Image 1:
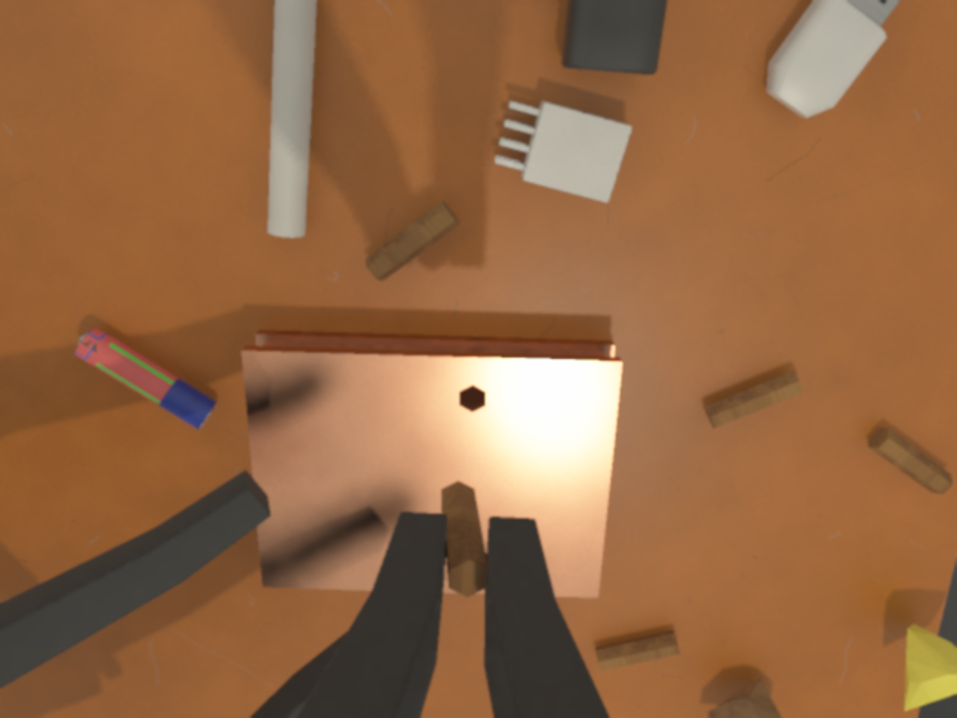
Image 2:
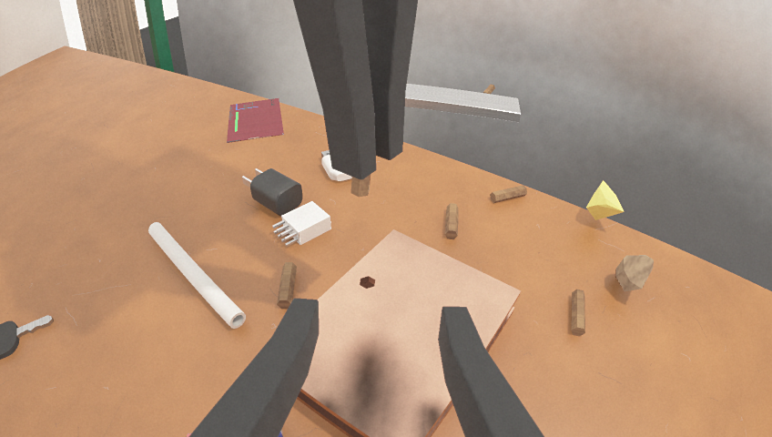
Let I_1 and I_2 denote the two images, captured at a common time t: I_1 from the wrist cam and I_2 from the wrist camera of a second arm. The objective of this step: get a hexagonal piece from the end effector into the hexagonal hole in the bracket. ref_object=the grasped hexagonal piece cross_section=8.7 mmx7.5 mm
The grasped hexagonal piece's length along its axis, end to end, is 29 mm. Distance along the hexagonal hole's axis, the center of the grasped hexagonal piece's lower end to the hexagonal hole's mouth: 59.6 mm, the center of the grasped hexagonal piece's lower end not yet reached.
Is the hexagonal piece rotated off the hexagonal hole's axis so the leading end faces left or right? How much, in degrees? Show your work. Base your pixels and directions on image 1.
Leading end at [457, 497]
20 mm back along its center line: [464, 549]
If it were straight, that would be at [453, 548]
The difference has a component of 11.0 px right
At about 4.9 px/mm, that's 11.0 / 4.9 = 2.2 mm
Its back end leans asin(2.2 / 20) = 6° that way, so its leading end points left
=> Left, 6°
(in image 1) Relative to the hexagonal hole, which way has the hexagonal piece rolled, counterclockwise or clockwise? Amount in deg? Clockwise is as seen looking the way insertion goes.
Clockwise, 1°
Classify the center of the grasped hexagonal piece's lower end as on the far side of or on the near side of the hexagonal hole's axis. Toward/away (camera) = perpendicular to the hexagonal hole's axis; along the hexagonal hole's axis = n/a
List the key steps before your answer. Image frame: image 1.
Image 1: leading end at [457, 497], hexagonal hole at [472, 398]
Image 2: leading end at [360, 191], hexagonal hole at [367, 282]
Let g be the gap along the axis, d the offset away from image 1's camera, and s the offset to the right in image 1
s ≈ -2.3 mm
In image 1 it looks 22.5 mm out along the axis: 0.41 g + 0.91 d + 0.01 s = 22.5
In image 2 it looks 39.4 mm out along the axis: 0.67 g - 0.47 d + 0.58 s = 39.4
Solving: g = 59.4 mm, d = -2.0 mm
=> Near side
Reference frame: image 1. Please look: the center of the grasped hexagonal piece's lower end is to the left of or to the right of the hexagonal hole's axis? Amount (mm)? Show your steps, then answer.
Leading end at [457, 497], hexagonal hole at [472, 398]
Gap along the axis ≈ 59.6 mm
Pushed straight in, it lands at [465, 391]
Its miss has a component of 7.6 px left
Scale that way ≈ 3.34 px/mm
Offset = 7.6 / 3.34 = 2.3 mm
=> Left, 2.3 mm
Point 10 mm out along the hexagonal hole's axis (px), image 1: [471, 412]
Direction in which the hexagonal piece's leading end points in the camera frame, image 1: [-0.10, -0.37, 0.92]
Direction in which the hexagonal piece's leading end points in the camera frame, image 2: [-0.10, 0.82, 0.57]
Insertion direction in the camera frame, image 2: [-0.03, 0.77, 0.64]
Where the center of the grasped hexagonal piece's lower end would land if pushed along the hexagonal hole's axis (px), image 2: [361, 282]
